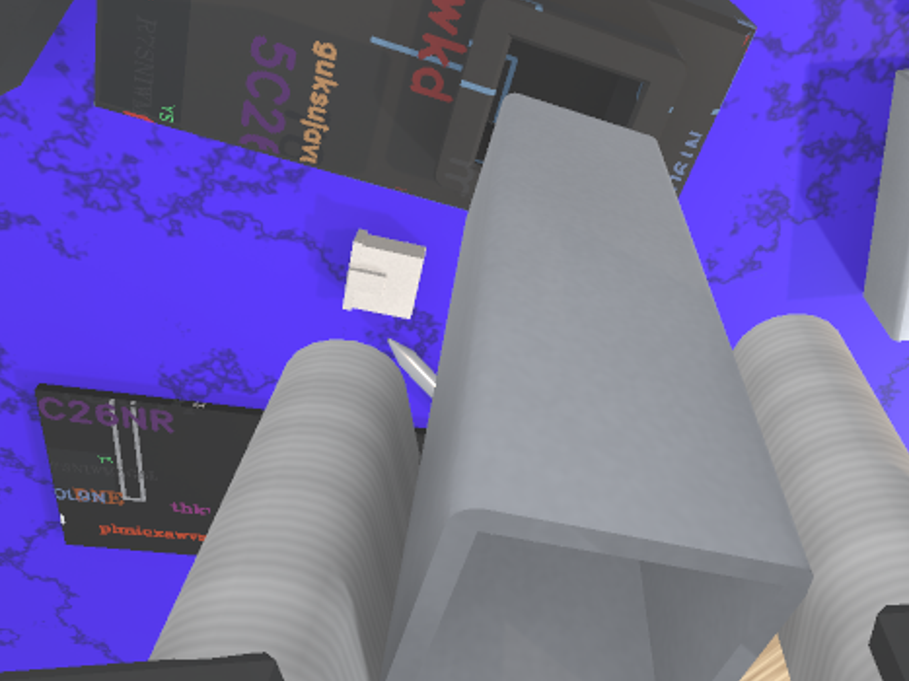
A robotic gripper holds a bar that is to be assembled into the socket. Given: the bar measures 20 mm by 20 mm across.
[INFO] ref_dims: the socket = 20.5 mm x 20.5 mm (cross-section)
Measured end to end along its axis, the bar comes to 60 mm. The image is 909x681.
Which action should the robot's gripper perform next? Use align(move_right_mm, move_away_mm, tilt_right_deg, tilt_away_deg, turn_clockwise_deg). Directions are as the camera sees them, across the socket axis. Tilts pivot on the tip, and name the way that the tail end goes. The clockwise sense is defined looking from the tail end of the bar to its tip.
align(0.0, 0.0, 0, 0, 0)

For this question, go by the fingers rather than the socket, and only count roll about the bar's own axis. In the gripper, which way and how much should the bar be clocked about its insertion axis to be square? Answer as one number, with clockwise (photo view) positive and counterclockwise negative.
-21.1°

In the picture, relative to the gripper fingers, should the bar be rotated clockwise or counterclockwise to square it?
It should be rotated counterclockwise.

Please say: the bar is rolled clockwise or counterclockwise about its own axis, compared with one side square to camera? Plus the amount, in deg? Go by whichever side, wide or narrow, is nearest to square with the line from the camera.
21.2° clockwise

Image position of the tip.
[559, 186]

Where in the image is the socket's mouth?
[557, 125]

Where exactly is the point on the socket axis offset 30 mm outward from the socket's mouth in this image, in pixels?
[561, 220]

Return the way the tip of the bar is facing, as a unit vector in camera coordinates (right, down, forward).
[-0.07, -0.50, 0.86]

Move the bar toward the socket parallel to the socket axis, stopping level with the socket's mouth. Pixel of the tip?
[557, 125]
